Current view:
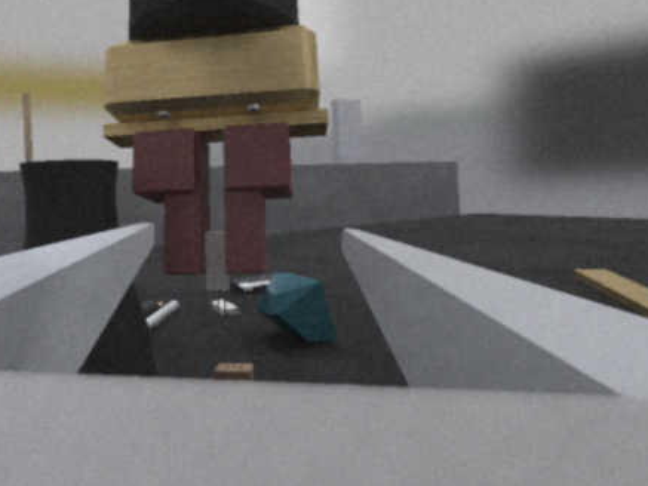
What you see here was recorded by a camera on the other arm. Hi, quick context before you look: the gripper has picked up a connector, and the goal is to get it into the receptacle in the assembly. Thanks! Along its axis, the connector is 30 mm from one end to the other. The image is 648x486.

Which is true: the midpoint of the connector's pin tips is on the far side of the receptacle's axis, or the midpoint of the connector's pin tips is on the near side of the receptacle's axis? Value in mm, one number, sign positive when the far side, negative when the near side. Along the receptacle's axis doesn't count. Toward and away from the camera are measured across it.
8.1
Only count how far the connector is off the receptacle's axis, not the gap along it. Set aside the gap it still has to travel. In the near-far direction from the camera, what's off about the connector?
It's too far from the camera.
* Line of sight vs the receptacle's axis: 72°
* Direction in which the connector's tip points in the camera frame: [0.01, 1.00, -0.05]
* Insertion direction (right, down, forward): [0.04, 1.00, -0.09]
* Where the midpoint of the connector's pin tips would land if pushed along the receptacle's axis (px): [219, 360]
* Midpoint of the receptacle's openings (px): [234, 367]
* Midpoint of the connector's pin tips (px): [218, 310]
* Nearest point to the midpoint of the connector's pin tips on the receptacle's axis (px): [232, 314]
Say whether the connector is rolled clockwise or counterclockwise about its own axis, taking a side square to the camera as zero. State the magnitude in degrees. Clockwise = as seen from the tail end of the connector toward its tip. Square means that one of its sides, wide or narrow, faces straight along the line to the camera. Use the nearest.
Unclear from this view: somewhere between 17° clockwise and 28° counterclockwise. A closer look or another angle would help.
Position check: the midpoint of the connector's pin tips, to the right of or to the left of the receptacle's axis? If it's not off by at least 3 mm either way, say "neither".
Left
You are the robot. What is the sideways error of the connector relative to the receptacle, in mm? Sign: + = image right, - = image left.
-5.2 mm
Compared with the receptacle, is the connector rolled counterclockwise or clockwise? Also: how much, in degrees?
Can't tell exactly from this view: somewhere between 19° clockwise and 26° counterclockwise. I'd look again from closer, or from another side.
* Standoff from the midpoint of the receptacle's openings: 18.5 mm
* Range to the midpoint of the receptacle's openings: 17.2 cm
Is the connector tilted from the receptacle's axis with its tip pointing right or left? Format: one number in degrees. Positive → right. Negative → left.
-1
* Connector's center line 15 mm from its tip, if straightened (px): [216, 270]
